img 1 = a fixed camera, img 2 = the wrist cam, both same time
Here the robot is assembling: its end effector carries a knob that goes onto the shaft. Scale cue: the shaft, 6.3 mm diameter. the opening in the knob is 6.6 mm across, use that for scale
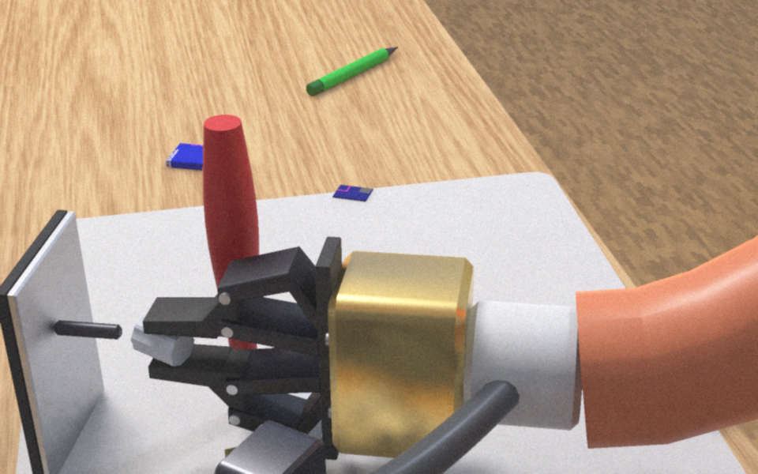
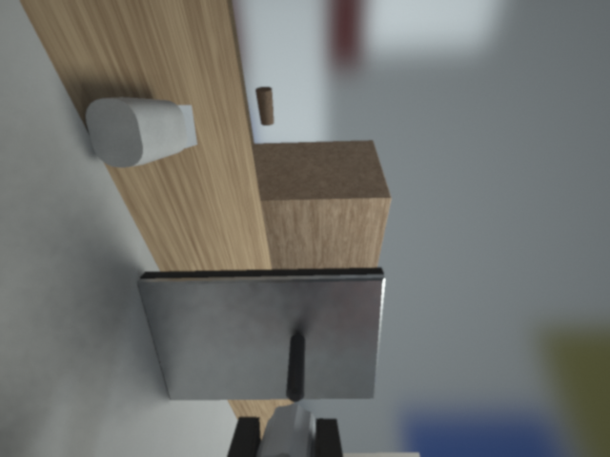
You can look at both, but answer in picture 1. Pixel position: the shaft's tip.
(120, 332)

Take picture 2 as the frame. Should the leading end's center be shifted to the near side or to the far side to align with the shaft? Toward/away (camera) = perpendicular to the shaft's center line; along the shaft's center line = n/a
near side

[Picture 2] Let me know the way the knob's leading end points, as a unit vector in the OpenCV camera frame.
[0.10, -0.04, 0.99]

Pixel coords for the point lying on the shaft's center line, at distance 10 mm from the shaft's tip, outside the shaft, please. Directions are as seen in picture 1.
(144, 333)

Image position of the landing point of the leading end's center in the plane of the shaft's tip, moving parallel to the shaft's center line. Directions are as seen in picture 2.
(293, 402)

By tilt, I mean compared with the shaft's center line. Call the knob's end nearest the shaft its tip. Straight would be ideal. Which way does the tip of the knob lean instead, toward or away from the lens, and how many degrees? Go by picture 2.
Away from the lens, 20°

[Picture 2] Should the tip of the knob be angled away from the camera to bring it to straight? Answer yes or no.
no

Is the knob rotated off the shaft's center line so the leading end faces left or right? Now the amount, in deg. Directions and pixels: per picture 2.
right, 6°

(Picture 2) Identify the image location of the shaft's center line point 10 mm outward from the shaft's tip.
(293, 427)

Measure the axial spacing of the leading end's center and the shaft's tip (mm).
8.4 mm

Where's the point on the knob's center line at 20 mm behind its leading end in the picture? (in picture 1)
(182, 348)

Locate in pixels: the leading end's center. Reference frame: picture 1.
(142, 331)

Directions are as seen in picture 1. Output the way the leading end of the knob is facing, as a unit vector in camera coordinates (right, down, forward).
[-0.87, -0.30, 0.38]

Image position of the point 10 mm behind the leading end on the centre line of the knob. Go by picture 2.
(287, 451)

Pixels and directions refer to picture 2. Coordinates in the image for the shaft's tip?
(295, 398)

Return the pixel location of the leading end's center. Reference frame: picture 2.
(292, 427)

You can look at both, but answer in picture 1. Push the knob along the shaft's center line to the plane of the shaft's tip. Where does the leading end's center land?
(122, 330)
